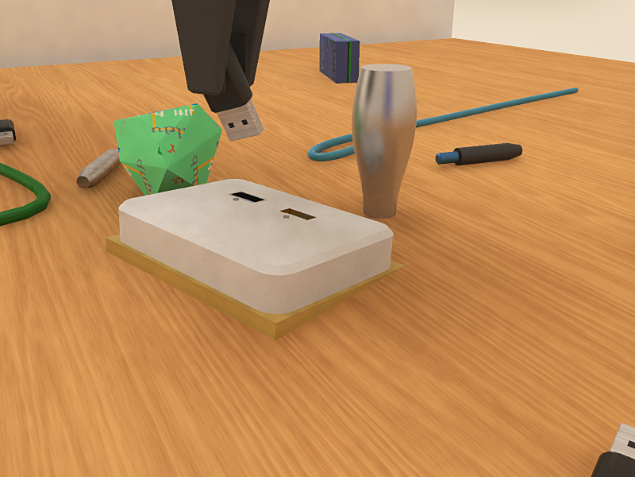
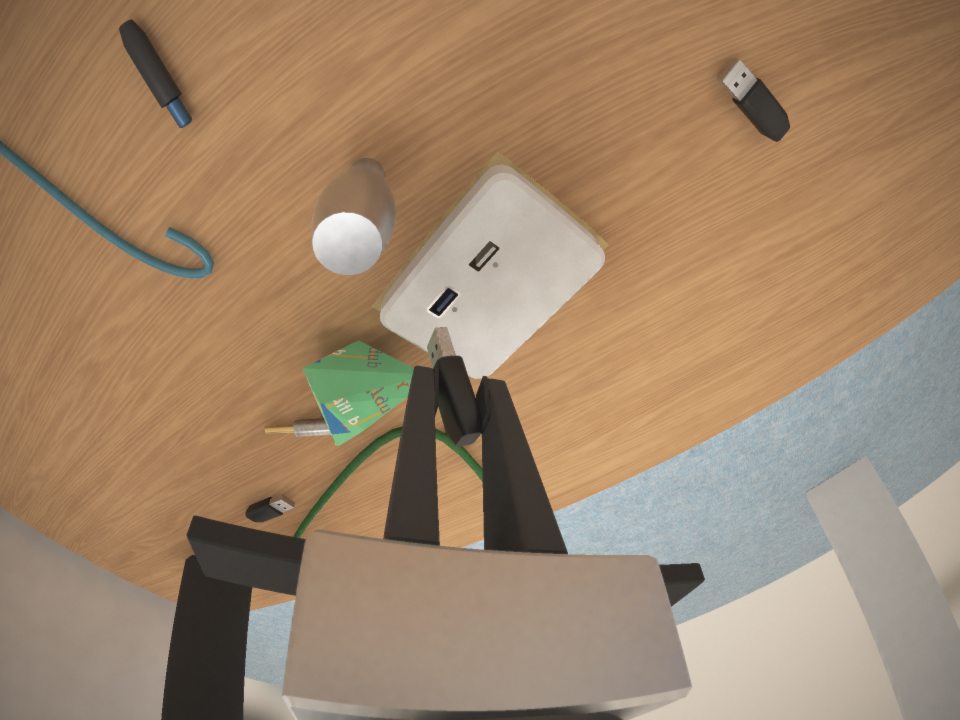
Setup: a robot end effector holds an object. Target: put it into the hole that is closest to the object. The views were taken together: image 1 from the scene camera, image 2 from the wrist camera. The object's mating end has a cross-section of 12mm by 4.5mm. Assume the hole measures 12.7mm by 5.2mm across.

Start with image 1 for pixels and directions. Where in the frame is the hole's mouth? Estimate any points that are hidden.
[247, 197]
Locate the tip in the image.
[247, 135]
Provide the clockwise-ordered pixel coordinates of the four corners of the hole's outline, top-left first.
[230, 194], [240, 191], [265, 199], [254, 202]
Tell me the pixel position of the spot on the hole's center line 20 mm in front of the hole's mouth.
[248, 140]
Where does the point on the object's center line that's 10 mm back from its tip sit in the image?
[235, 109]
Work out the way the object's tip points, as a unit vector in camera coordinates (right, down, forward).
[0.35, 0.78, 0.53]
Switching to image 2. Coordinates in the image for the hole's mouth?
[443, 302]
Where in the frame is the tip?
[436, 336]
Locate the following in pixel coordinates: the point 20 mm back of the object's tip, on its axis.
[451, 387]
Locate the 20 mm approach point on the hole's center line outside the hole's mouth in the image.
[443, 332]
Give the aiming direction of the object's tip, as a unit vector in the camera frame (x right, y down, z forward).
[-0.29, -0.85, 0.45]
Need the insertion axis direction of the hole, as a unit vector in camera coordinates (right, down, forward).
[-0.05, -0.62, 0.78]
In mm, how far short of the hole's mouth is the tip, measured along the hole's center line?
21.4 mm
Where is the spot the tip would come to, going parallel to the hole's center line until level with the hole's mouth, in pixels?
[437, 304]
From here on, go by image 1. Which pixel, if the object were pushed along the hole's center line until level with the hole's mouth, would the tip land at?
[246, 195]
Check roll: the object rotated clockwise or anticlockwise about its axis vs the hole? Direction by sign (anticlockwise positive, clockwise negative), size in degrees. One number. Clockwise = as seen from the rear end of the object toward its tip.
24
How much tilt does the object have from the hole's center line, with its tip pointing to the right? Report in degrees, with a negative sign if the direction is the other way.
24
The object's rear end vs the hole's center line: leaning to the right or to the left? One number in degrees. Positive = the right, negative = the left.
-24
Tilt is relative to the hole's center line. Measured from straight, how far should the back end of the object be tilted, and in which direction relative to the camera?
12°, away from the camera
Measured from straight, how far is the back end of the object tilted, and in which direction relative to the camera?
12°, toward the camera
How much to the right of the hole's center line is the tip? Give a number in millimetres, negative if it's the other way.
-0.5
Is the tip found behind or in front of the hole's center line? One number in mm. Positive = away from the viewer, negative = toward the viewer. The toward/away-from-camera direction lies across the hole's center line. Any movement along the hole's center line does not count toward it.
2.4
